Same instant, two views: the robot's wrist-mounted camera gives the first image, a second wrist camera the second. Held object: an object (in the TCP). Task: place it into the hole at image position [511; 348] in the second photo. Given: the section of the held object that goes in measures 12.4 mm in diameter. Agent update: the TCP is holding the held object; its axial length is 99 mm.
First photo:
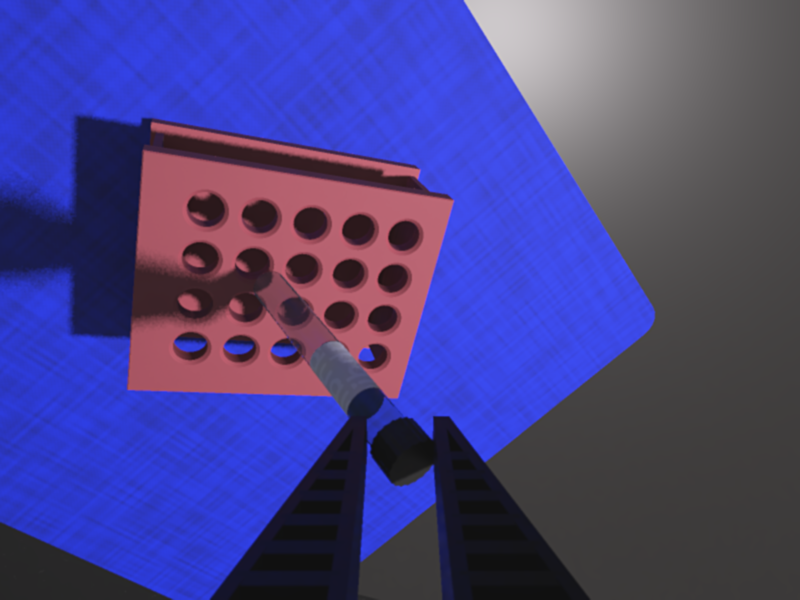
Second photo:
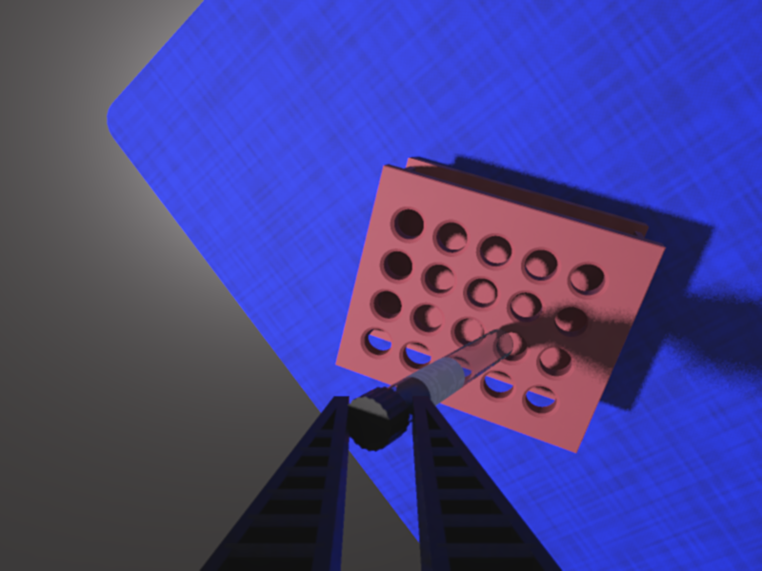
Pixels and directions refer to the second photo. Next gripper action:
Swing the object's tail end 17 degrees to the right and 4 degrees further from the camera, pivoting on its tip. Shift the object 5.2 mm to the right and 4.4 mm further from the camera. Then slide it straight in.
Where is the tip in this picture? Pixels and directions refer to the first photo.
(268, 284)
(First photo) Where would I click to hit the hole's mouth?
(252, 265)
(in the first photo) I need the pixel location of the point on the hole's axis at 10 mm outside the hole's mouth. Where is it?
(255, 276)
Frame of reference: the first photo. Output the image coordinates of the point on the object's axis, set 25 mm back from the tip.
(296, 319)
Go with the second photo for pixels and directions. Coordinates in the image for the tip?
(499, 343)
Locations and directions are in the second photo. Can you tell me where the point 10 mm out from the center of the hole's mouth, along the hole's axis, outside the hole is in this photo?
(509, 357)
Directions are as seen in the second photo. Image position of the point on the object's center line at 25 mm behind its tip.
(475, 357)
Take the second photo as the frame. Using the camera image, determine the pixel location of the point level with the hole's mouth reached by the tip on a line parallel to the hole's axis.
(501, 336)
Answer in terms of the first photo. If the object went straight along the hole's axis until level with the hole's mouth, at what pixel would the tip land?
(266, 275)
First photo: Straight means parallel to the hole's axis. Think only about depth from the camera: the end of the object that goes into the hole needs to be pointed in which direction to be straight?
Away from the camera
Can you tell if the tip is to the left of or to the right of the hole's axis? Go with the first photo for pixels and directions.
Right
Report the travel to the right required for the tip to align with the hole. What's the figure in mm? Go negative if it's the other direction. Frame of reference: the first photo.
-4.2
